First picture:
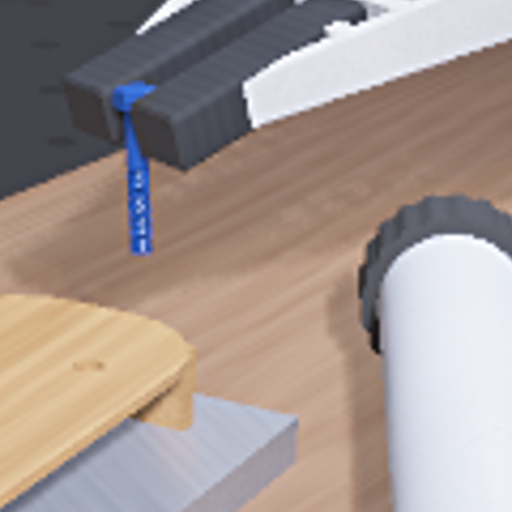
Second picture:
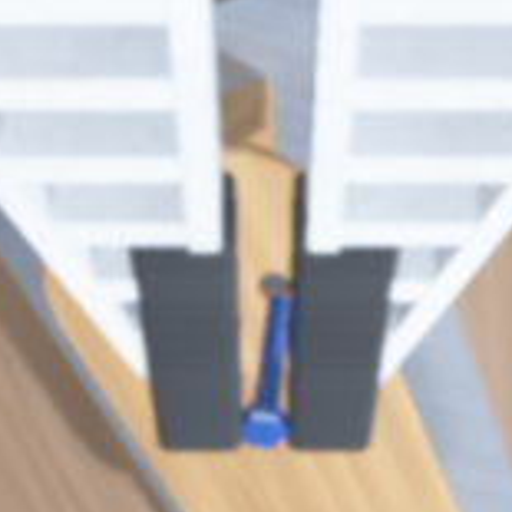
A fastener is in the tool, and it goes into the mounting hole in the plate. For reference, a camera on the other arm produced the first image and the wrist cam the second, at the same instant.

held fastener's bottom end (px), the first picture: [141, 251]
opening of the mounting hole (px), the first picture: [88, 366]
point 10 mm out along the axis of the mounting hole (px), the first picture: [89, 294]
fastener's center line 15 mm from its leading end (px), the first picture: [136, 139]
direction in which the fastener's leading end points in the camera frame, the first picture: [0.04, 0.93, 0.36]
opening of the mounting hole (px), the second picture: [273, 286]
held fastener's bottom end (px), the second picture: [279, 303]
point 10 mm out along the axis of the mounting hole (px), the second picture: [273, 337]
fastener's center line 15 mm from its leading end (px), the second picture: [267, 391]
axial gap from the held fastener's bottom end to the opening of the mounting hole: 14 mm
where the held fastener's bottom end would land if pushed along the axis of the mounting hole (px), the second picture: [278, 229]
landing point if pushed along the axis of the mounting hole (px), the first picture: [138, 354]
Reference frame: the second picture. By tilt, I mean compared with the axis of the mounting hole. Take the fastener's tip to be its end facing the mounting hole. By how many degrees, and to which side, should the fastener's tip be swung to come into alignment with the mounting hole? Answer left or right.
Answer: 5.1 degrees, left
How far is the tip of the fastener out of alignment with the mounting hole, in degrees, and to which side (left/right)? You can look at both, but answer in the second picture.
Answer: 5.1 degrees, right
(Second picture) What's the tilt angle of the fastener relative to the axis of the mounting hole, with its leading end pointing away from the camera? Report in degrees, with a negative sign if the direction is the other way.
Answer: -0.7
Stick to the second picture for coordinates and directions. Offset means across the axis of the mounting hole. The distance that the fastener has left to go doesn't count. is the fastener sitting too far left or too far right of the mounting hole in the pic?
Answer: too far right
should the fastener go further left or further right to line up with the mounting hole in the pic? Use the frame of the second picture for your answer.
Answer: further left
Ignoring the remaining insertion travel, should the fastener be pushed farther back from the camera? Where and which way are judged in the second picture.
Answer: Yes.
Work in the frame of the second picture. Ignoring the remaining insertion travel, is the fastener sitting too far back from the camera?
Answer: No.
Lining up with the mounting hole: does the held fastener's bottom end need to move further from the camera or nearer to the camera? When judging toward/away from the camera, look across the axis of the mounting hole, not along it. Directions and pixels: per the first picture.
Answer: nearer
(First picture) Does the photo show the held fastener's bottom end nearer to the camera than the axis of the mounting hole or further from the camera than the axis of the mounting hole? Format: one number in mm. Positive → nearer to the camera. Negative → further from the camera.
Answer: -5
